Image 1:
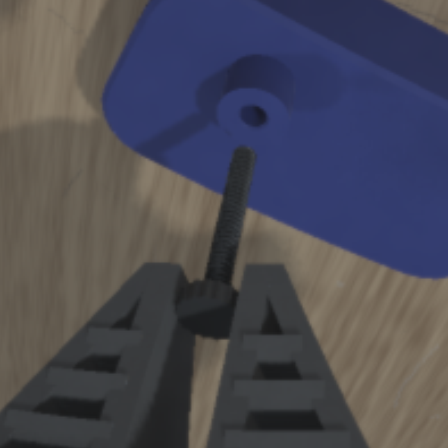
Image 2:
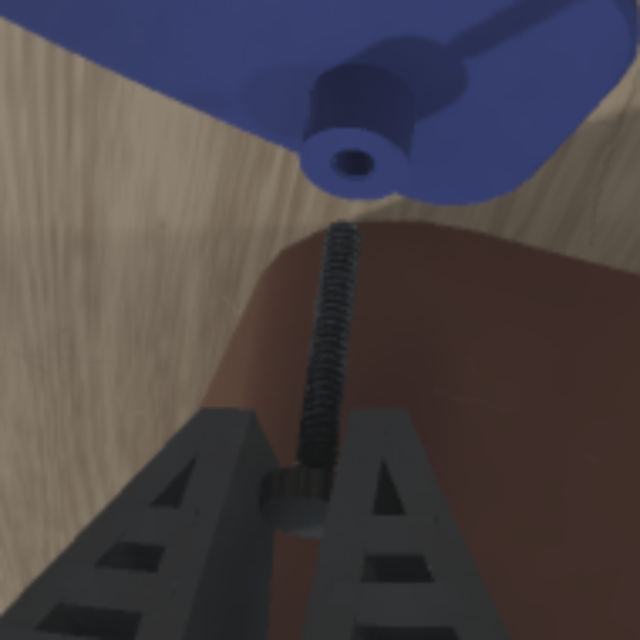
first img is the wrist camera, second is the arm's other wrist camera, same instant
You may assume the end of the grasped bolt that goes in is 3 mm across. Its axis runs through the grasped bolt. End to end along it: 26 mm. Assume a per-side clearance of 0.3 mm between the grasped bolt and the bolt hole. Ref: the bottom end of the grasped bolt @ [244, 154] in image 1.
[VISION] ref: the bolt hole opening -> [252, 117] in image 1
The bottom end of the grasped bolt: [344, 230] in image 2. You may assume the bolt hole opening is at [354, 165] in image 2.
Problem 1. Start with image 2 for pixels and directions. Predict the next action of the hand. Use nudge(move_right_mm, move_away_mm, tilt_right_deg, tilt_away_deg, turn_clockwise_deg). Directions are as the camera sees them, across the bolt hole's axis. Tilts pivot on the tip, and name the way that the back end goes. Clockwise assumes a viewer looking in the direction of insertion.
nudge(0.0, 0.1, 0, 0, 0)
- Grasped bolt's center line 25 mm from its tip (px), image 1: [211, 313]
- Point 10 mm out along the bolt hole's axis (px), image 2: [341, 258]
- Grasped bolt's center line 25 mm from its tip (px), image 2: [311, 508]
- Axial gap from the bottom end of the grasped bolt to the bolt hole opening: 7 mm
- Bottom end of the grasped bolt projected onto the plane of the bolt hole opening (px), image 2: [353, 164]
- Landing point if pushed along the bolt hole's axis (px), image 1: [253, 118]
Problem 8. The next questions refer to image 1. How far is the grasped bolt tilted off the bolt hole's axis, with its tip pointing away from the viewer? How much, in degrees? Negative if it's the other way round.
-0.1
